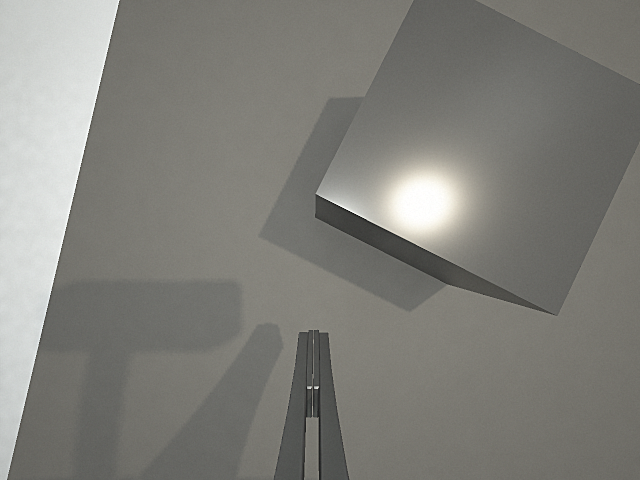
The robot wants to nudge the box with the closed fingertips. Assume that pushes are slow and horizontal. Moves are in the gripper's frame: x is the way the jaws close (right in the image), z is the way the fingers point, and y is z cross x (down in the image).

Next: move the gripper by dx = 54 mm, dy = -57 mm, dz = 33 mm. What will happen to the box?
It slides along with almost no turn.
